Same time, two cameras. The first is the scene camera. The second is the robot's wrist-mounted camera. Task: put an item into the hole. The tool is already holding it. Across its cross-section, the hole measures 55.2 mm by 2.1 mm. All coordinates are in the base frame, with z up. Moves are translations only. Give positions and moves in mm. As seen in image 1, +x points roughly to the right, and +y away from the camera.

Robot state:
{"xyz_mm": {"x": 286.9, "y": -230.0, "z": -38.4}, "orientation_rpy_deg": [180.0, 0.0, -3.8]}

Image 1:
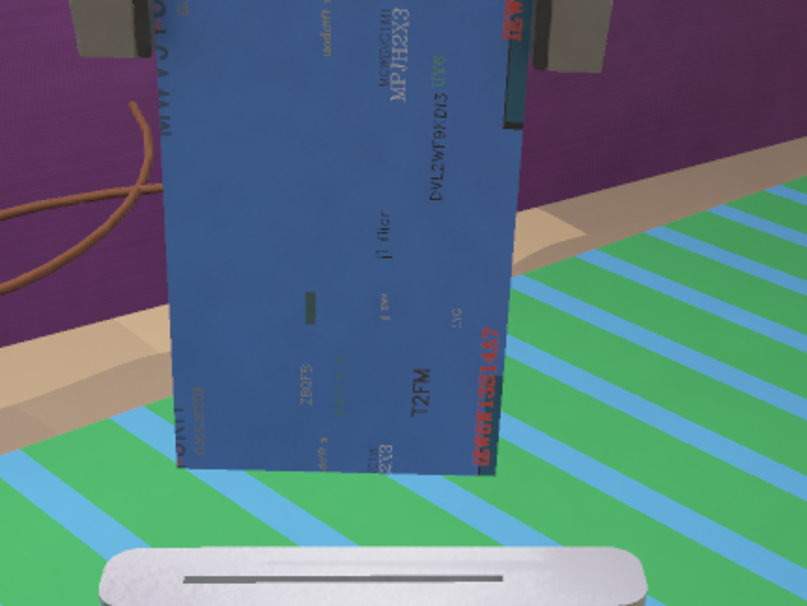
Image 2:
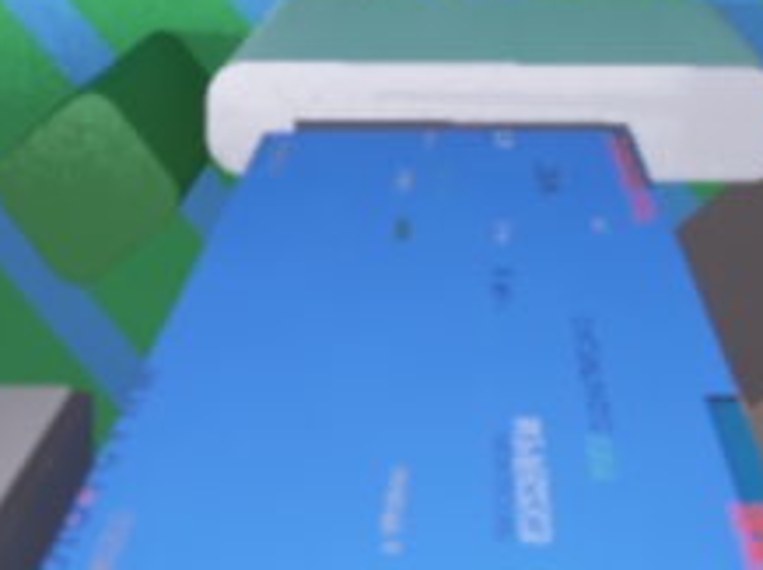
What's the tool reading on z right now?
-38.4

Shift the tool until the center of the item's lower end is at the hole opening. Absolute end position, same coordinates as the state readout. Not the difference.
{"x": 287.7, "y": -235.8, "z": -56.7}

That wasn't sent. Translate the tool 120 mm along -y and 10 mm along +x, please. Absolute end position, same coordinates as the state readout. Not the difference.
{"x": 296.9, "y": -350.0, "z": -38.4}
